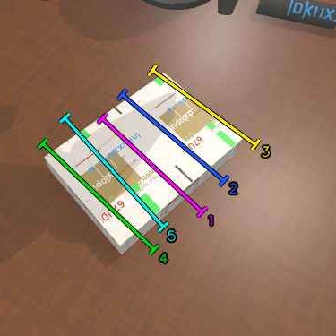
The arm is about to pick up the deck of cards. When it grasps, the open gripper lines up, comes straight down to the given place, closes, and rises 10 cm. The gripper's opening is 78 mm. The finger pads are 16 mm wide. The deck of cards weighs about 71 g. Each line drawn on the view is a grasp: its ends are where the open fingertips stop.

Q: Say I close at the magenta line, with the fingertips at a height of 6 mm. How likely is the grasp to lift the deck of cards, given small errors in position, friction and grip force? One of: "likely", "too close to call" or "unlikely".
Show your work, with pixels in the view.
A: Open fingertips: [102, 118] and [202, 211]
Way in: clear.
The fingers overlap it by 11 mm from their tips.
Width at the pads: 60 mm
Once gripped, the pads press on it head-on.
Weight: about 71 g
Center of mass: [144, 155], 0 mm horizontally from the middle of where it's gripped
The pads can hold that.
Answer: likely
